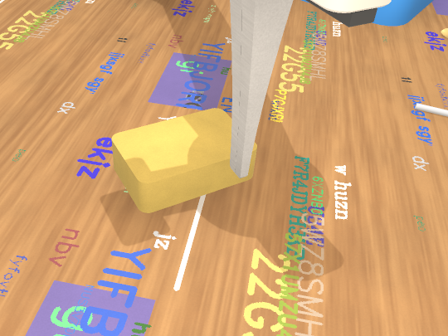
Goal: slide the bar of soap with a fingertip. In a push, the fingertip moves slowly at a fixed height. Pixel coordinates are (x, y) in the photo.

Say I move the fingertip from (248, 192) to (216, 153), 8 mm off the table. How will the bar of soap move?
It slides, and turns counterclockwise by about 30° (seen from above).
